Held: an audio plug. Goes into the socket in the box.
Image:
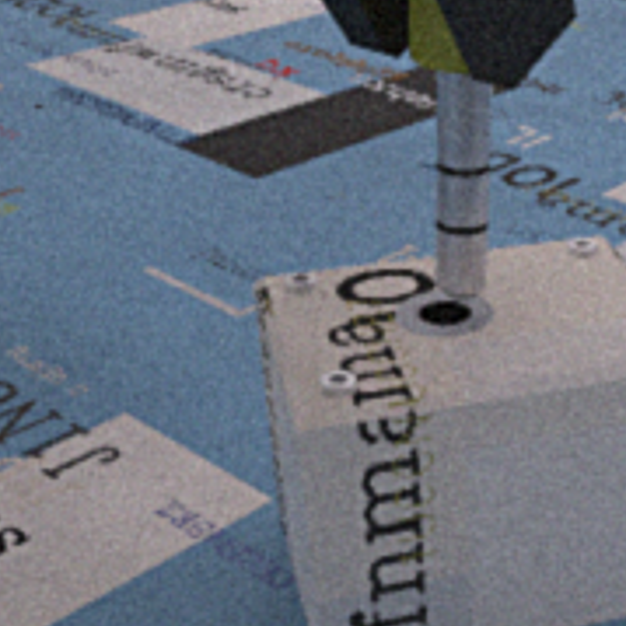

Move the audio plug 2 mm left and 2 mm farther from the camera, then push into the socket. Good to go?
Not yet. That move goes the wrong way. Tilt the audio plug's back end 2° left, pivoting on its tip. Move the audio plug 2 mm left and 2 mm closer to the camera. Then guide it straight in.
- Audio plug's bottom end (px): (460, 290)
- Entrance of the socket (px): (444, 313)
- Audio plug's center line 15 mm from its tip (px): (463, 179)
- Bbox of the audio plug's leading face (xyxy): [443, 282, 478, 298]
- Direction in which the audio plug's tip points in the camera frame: [-0.09, 0.87, 0.49]
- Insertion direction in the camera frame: [-0.04, 0.87, 0.50]
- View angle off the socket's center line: 62°
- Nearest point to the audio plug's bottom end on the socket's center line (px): (444, 299)
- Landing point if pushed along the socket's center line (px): (461, 304)
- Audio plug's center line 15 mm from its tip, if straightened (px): (457, 179)
